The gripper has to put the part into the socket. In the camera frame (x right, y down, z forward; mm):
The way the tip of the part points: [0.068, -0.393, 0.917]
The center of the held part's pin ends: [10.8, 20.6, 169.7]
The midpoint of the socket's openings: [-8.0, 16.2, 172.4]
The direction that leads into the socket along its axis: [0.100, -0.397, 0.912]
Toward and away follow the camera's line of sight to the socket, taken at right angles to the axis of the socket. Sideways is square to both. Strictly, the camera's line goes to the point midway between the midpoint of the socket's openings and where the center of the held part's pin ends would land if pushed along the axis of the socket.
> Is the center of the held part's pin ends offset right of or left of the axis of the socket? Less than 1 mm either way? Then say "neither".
right

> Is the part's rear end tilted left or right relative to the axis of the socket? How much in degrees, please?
2 degrees right

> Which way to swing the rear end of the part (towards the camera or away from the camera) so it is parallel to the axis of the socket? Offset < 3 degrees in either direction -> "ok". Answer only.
ok
